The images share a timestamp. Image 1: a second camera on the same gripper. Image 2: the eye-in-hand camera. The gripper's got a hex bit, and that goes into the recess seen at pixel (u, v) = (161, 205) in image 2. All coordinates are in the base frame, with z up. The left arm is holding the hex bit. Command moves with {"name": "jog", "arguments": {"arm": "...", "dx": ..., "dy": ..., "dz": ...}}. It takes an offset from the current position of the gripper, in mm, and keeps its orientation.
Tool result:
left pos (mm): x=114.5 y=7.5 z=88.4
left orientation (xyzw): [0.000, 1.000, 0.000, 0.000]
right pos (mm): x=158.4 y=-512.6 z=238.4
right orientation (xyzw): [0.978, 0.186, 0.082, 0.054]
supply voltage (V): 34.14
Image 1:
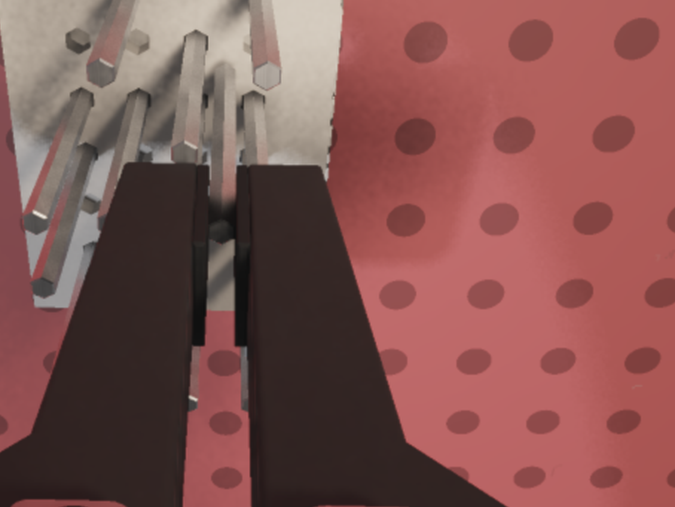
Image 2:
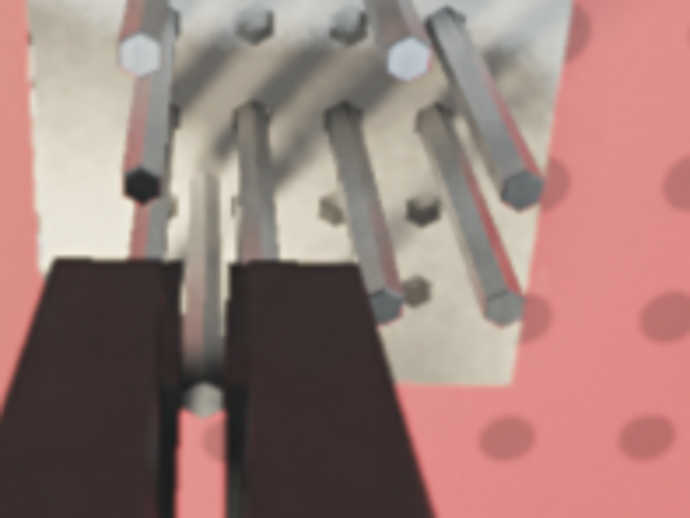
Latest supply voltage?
34.14 V
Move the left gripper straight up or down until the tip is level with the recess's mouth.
{"name": "jog", "arguments": {"arm": "left", "dx": 0.0, "dy": 0.0, "dz": -2.9}}
